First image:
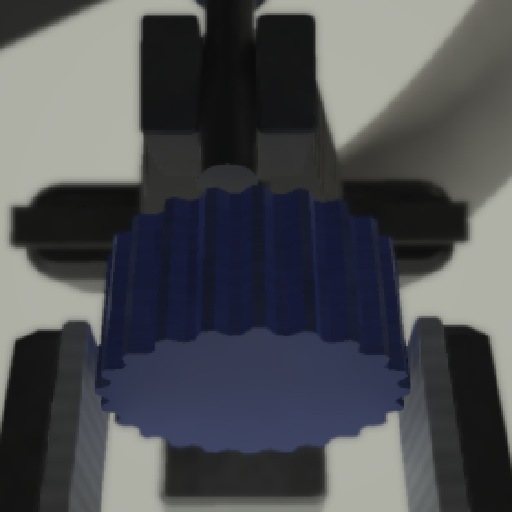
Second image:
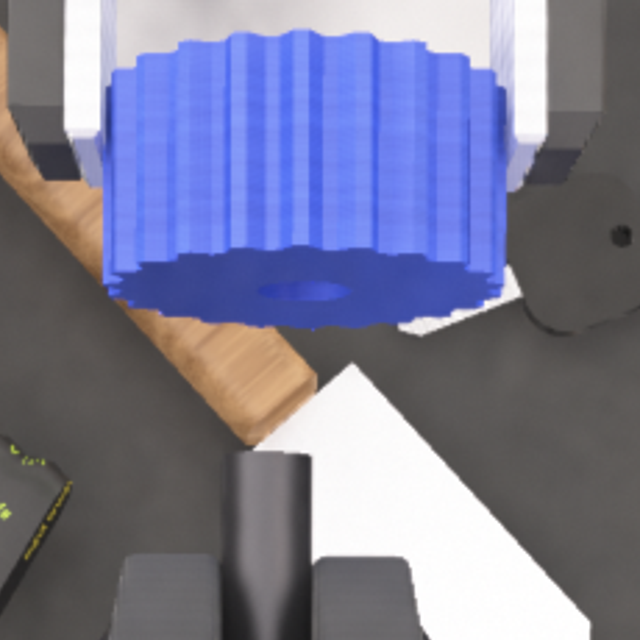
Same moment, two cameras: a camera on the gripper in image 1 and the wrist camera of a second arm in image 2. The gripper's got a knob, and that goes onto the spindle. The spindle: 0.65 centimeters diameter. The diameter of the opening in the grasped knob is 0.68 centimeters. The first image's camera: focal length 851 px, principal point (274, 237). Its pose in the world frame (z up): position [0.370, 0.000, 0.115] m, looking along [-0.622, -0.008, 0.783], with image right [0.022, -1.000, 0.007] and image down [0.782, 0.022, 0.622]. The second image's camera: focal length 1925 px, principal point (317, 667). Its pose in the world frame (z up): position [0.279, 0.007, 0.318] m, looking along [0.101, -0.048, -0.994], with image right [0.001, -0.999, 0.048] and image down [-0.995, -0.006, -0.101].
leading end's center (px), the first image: (252, 270)
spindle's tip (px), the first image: (228, 182)
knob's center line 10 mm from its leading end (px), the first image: (253, 361)
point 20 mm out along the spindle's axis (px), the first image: (226, 349)
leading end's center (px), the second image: (304, 291)
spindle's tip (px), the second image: (267, 456)
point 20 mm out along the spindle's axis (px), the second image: (269, 173)
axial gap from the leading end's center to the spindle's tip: 11.9 mm
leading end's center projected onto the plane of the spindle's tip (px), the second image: (303, 458)
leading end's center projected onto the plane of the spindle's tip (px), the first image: (251, 175)

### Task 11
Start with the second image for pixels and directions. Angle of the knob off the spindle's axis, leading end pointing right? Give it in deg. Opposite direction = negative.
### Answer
0

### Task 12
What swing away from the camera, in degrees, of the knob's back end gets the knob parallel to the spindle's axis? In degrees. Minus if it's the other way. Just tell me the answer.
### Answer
0

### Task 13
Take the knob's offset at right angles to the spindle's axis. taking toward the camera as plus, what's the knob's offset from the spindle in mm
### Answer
-1.2 mm

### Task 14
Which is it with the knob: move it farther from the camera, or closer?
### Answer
Move it closer to the camera, 1.2 mm.
